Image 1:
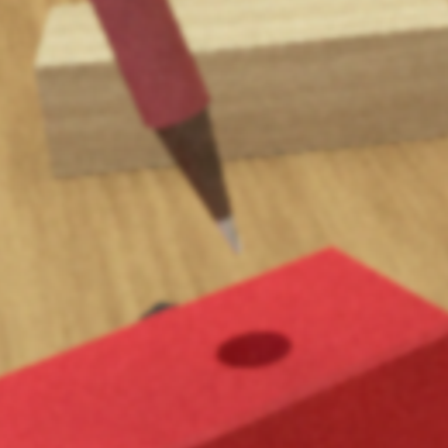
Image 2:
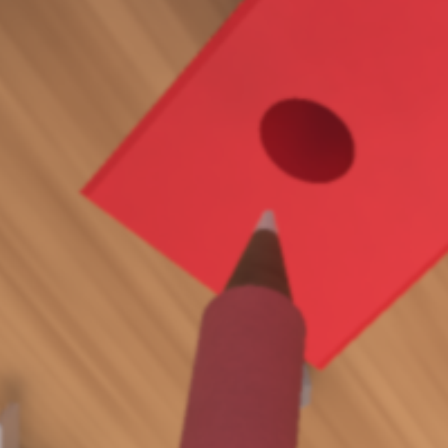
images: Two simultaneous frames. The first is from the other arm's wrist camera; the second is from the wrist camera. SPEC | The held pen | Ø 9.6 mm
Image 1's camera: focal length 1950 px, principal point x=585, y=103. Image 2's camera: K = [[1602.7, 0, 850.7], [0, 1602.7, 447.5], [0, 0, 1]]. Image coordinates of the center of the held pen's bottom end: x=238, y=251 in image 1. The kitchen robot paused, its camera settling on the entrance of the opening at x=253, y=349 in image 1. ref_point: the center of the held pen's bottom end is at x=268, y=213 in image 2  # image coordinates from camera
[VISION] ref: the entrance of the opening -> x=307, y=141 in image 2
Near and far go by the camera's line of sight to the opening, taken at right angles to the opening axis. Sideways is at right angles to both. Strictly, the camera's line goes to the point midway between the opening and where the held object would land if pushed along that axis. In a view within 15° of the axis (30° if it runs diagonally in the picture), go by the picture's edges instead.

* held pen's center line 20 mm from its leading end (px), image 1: x=182, y=123
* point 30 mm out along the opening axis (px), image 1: x=228, y=154
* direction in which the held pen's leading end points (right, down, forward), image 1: [0.31, 0.88, 0.36]
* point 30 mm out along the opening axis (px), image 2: x=211, y=286
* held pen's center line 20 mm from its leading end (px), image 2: x=255, y=317
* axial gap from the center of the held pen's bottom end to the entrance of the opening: 15.1 mm
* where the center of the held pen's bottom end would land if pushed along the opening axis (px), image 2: x=313, y=146
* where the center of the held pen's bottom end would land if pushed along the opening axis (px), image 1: x=250, y=347
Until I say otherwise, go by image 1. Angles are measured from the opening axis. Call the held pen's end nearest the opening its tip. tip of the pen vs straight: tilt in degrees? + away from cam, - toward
-4°
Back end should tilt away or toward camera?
toward
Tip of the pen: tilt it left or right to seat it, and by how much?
Left by 15°
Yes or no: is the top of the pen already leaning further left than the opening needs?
yes
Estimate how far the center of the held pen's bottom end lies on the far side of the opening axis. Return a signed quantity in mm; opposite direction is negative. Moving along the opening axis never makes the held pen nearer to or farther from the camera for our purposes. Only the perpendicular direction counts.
0.7
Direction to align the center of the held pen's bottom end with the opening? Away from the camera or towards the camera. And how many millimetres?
0.7 mm towards
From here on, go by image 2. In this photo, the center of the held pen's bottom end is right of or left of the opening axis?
right
